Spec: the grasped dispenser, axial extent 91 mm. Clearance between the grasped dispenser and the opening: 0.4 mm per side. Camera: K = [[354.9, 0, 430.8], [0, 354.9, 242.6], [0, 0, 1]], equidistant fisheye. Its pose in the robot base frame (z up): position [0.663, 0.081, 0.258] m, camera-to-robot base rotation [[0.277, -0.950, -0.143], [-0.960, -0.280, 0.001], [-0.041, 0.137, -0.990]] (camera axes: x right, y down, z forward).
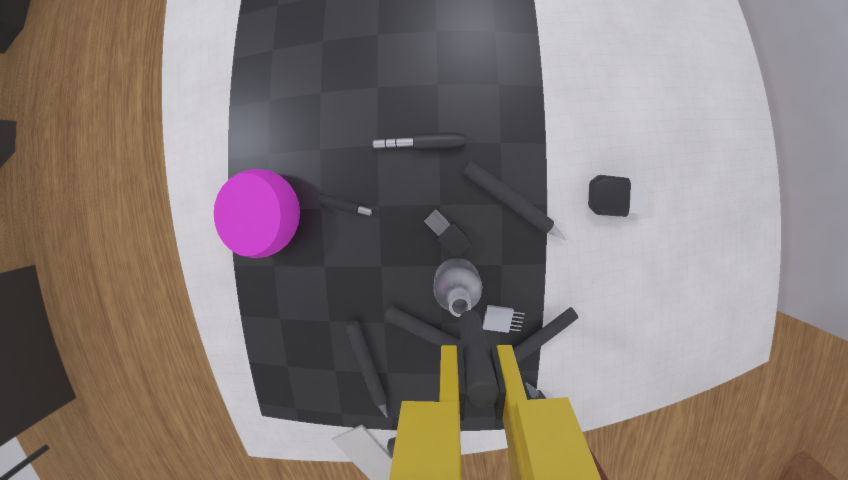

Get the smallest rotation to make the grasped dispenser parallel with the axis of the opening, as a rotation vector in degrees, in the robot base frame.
[0, 0, 0]
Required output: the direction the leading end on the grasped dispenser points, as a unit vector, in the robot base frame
[0.00, 0.00, -1.00]
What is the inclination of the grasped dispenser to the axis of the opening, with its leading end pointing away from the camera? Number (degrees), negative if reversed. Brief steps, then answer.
Leading end at (467, 310)
50 mm back along its center line: (474, 346)
If it were straight, that would be at (474, 346)
The difference has a component of 0.0 px further from the camera
At about 2.05 px/mm, that's 0.0 / 2.05 = 0.0 mm
Its back end leans asin(0.0 / 50) = 0° that way
Answer: 0
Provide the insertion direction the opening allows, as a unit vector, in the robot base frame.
[0.00, 0.00, -1.00]
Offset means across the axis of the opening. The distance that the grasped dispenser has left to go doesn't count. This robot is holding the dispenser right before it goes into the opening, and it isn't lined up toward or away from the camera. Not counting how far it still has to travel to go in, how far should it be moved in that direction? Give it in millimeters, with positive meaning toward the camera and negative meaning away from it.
+2.3 mm
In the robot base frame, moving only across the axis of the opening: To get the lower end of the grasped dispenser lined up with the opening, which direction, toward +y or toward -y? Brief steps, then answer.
Move to the right ≈ -4.0 mm, along [0.43, -0.90, 0.00]
Move further from the camera ≈ -2.3 mm, along [-0.90, -0.43, 0.00]
y: -4.0 × -0.9 + -2.3 × -0.43 = 4.6 mm
Answer: +y
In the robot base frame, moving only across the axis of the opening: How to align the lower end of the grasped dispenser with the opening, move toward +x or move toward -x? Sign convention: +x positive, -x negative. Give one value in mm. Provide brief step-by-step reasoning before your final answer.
Move to the right ≈ -4.0 mm, along [0.43, -0.90, 0.00]
Move further from the camera ≈ -2.3 mm, along [-0.90, -0.43, 0.00]
x: -4.0 × 0.43 + -2.3 × -0.9 = 0.3 mm
Answer: 0.3
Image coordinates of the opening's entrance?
(460, 306)
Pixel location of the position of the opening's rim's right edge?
(468, 305)
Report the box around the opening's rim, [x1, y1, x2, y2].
[452, 298, 468, 314]
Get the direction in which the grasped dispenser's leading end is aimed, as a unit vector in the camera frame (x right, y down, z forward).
[0.04, -0.14, 0.99]
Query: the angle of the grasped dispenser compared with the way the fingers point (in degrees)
9°
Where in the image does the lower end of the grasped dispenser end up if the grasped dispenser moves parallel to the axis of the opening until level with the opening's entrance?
(467, 309)
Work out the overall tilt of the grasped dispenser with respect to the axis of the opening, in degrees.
0°
